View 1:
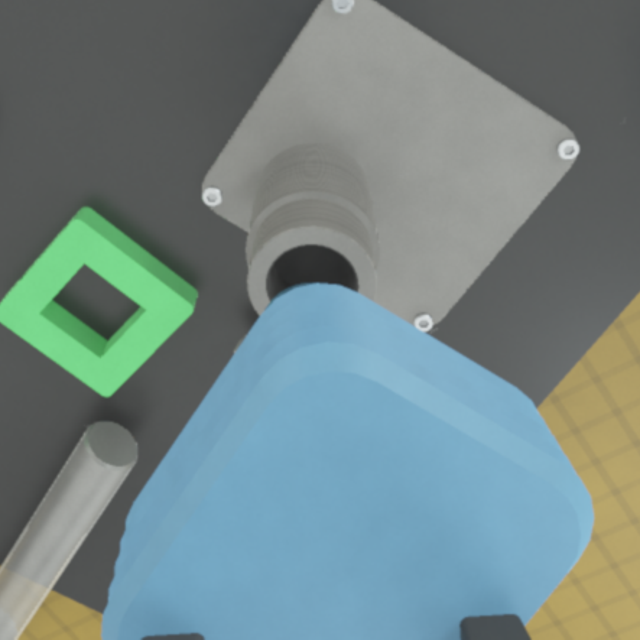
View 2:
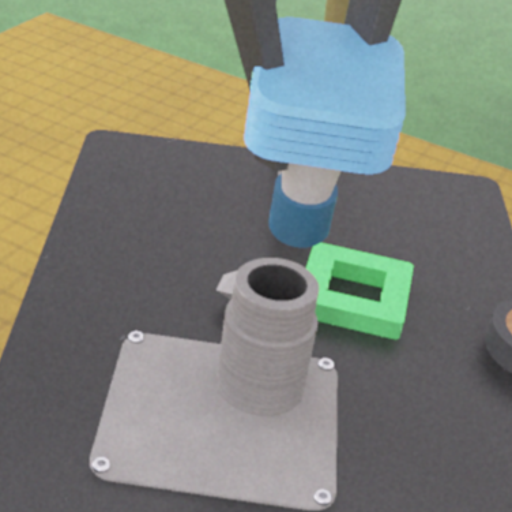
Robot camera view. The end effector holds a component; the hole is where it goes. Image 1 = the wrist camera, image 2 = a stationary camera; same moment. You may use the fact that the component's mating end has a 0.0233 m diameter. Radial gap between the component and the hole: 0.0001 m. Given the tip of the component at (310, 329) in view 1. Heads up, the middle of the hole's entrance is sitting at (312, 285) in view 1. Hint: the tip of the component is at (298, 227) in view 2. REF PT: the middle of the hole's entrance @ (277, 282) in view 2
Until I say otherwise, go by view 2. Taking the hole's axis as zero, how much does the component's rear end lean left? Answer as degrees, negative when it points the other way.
-1
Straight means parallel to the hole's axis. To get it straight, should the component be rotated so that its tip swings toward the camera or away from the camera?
Toward the camera
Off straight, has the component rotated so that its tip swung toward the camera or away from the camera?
Away from the camera
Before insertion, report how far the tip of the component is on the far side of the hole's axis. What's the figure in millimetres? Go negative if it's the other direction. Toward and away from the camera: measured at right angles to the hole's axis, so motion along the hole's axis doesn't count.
-6.4
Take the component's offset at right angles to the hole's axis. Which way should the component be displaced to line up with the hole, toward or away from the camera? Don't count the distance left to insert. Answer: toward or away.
away
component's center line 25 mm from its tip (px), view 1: (319, 390)
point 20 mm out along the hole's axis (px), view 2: (283, 241)
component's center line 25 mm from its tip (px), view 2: (308, 176)
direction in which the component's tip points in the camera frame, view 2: [-0.10, 0.70, 0.70]
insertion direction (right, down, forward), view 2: [-0.10, 0.80, 0.59]
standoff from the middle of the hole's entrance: 31.8 mm
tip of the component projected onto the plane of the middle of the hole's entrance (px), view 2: (287, 293)
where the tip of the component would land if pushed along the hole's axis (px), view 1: (311, 259)
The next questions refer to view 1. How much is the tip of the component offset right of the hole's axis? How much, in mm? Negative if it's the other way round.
-0.1
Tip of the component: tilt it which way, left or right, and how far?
4° to the right
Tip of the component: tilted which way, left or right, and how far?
4° to the left
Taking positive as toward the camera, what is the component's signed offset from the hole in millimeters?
+8.0 mm
